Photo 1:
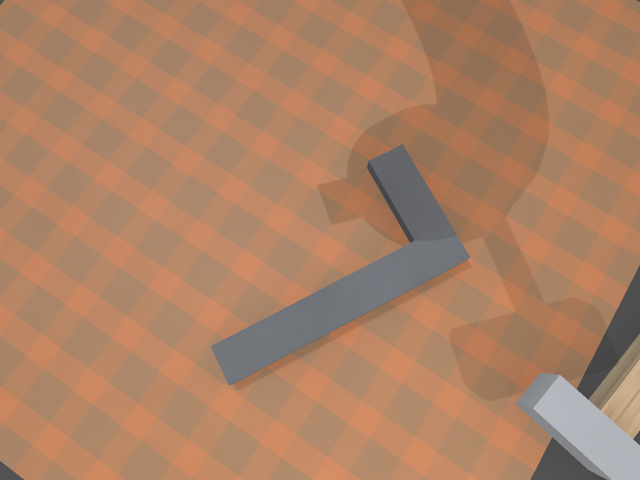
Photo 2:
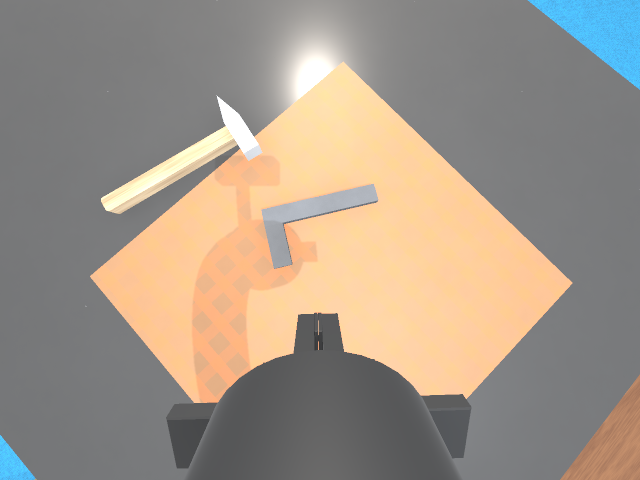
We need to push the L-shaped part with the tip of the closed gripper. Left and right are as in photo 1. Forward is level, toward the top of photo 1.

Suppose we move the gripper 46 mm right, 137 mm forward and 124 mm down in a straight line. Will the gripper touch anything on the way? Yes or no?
No
